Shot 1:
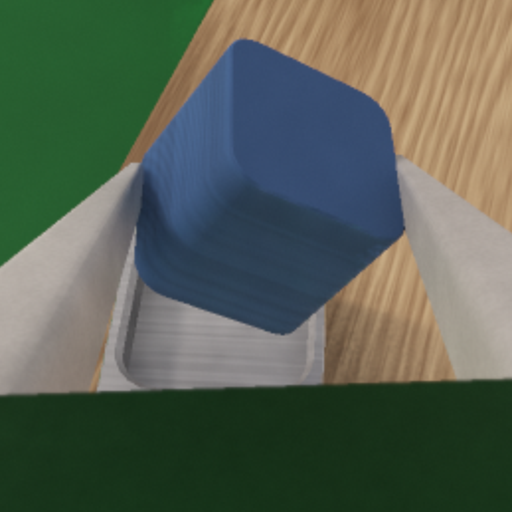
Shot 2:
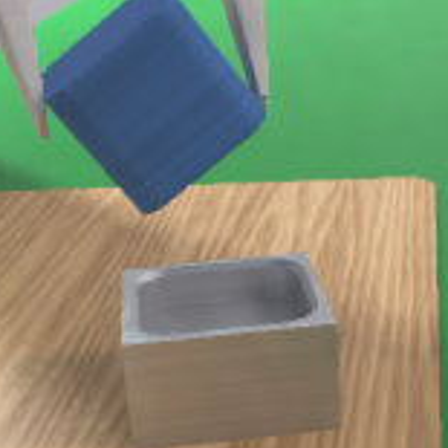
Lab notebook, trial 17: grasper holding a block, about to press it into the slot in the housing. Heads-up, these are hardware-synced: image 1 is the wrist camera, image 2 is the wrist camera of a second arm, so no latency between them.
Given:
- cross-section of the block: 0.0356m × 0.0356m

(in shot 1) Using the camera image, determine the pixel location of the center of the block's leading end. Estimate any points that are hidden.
[219, 240]
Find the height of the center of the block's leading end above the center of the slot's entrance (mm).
32.8
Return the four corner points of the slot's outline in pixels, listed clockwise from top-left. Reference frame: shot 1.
[144, 233], [312, 241], [305, 391], [115, 381]
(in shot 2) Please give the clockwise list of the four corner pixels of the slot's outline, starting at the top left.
[135, 273], [293, 257], [317, 316], [137, 335]
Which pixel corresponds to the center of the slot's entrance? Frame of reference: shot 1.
[219, 307]
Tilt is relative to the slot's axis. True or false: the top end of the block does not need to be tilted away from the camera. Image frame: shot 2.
False
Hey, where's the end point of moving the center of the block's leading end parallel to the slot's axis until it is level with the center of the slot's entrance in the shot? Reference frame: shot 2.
[208, 284]
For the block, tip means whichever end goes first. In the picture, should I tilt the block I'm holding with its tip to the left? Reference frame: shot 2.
Yes
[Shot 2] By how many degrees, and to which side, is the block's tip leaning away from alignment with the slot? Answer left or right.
33.0 degrees, right
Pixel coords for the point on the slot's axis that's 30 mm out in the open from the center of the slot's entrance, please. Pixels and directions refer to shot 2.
[209, 169]
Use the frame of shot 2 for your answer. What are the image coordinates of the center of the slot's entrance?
[220, 293]
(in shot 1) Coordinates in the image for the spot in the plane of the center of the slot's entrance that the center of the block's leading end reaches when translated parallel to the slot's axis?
[227, 334]
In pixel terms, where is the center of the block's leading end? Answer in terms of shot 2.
[196, 150]
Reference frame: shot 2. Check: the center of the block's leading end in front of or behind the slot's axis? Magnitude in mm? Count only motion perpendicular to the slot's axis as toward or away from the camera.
6.9 mm behind
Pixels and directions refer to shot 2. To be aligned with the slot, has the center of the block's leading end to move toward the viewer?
Yes
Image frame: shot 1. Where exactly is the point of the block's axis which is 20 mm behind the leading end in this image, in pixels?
[276, 179]
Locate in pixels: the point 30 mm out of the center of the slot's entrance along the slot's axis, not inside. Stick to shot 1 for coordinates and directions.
[212, 220]
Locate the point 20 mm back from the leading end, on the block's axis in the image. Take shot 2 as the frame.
[141, 83]
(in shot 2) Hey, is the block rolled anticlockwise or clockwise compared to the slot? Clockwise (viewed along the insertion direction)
Anticlockwise
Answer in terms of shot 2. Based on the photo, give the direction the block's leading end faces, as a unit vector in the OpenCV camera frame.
[0.61, 0.69, 0.40]
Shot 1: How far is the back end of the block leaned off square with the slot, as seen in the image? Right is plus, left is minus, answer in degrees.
33.4°
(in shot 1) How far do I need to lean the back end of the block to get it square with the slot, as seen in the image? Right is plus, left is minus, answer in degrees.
-33.4°
